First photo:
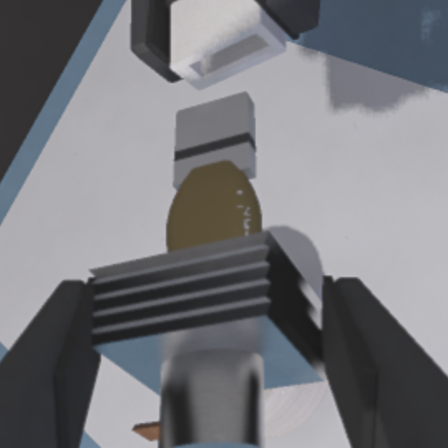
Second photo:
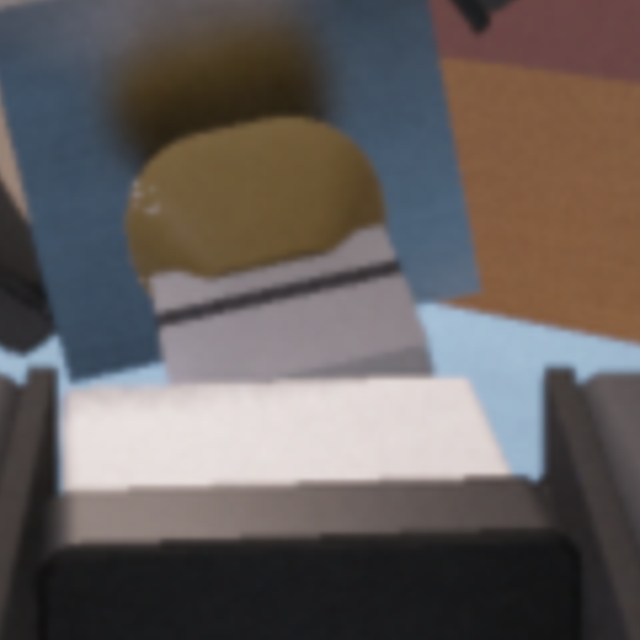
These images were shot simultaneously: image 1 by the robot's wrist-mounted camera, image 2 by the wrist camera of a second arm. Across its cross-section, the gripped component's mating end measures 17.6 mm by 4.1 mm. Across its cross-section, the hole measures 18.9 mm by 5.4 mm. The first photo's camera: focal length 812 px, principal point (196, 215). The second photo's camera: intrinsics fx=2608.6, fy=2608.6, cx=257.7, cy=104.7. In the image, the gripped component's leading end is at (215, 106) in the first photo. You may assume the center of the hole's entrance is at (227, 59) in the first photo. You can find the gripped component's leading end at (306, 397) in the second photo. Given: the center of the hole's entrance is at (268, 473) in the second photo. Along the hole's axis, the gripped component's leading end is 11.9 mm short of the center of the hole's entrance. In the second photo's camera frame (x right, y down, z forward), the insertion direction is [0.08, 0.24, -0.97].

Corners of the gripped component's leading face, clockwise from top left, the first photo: (178, 110), (246, 90), (252, 101), (185, 120)
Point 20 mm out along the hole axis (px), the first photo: (230, 131)
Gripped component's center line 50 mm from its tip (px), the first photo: (212, 305)
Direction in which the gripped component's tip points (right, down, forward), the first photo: [0.02, -0.84, 0.54]
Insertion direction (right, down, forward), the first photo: [-0.01, -0.88, 0.47]
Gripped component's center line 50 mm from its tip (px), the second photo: (234, 144)
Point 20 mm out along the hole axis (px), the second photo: (243, 363)
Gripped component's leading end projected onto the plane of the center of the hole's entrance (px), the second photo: (325, 465)
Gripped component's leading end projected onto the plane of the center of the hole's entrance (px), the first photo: (214, 64)
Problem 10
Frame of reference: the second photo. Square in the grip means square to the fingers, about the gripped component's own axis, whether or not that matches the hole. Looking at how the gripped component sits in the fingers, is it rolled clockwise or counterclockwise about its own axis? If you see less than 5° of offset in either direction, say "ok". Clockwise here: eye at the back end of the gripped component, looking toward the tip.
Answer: Counterclockwise
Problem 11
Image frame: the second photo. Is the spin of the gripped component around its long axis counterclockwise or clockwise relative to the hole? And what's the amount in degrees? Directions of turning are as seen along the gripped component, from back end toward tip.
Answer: Clockwise, 12°
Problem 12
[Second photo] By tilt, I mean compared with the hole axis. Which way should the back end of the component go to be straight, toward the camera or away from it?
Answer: Away from the camera, by 5°.
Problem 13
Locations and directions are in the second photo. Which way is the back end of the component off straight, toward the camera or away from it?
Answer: Toward the camera, by 5°.
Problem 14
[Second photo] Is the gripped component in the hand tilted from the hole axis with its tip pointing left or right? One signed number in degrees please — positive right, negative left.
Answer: 0
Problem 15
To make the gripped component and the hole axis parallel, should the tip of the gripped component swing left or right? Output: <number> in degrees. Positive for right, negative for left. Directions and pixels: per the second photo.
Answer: 0
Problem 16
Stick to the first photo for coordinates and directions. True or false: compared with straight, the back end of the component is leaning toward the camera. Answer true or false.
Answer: true
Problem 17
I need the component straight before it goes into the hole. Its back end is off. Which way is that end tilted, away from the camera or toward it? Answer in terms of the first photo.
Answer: Toward the camera.
